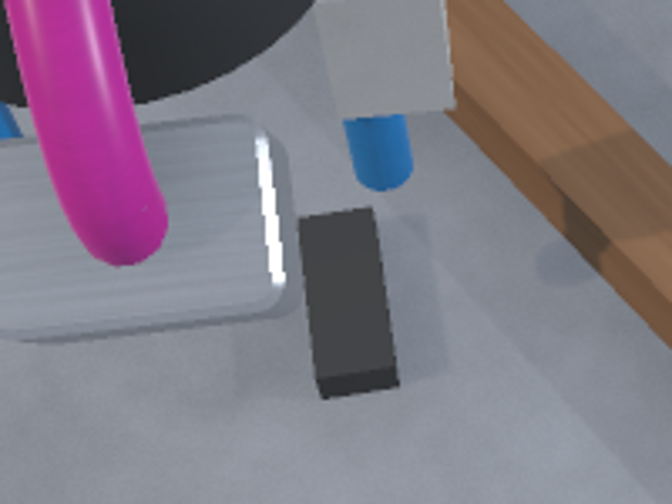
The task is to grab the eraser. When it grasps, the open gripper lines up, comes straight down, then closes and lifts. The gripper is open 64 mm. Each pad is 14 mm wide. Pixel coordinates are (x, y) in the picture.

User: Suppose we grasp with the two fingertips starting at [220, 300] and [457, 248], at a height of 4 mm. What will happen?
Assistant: It's held firmly, and lifts cleanly.
